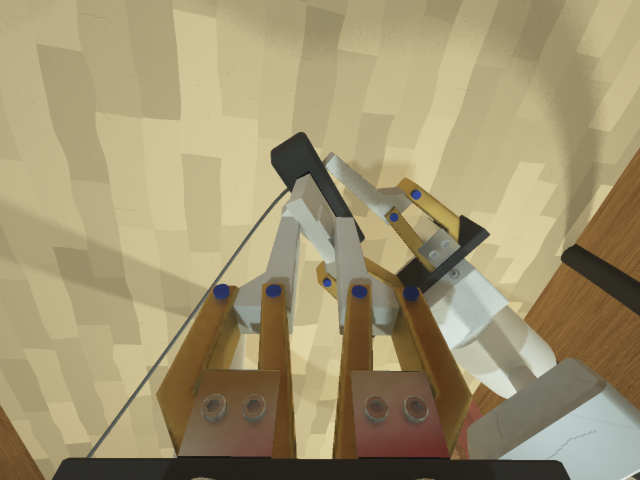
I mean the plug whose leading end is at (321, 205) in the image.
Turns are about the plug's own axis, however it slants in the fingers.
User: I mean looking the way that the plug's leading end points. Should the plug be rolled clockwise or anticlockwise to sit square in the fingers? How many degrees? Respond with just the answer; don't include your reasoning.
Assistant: 30° clockwise

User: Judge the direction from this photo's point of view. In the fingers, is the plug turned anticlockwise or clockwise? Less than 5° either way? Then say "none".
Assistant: anticlockwise
